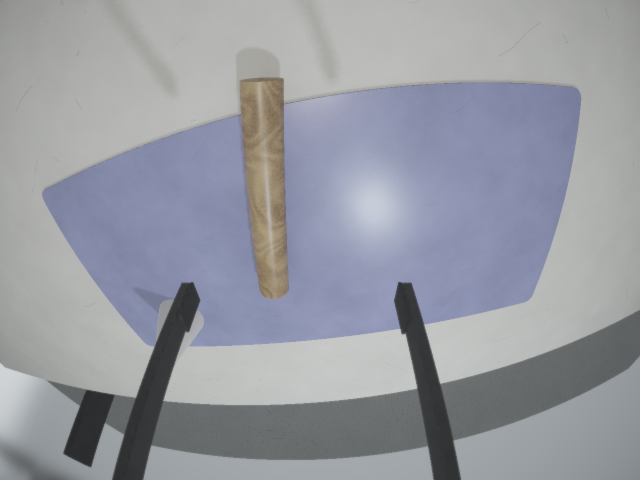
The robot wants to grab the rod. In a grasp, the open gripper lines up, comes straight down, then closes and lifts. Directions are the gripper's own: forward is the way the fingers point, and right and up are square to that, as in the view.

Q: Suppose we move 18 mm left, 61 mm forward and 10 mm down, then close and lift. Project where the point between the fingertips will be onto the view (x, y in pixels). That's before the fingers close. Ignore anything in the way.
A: (268, 221)

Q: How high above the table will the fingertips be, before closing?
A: 28 mm

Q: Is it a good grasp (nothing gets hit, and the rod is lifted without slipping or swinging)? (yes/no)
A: no

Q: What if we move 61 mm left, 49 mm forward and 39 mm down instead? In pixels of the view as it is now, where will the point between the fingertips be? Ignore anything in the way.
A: (201, 276)

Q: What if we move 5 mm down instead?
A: (294, 302)

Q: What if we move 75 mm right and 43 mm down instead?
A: (456, 348)

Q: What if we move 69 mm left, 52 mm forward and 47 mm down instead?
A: (193, 282)

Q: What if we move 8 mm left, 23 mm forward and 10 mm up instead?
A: (276, 232)

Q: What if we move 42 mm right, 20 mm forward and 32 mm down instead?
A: (389, 306)

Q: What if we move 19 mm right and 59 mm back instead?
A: (362, 470)

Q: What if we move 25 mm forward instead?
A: (297, 248)
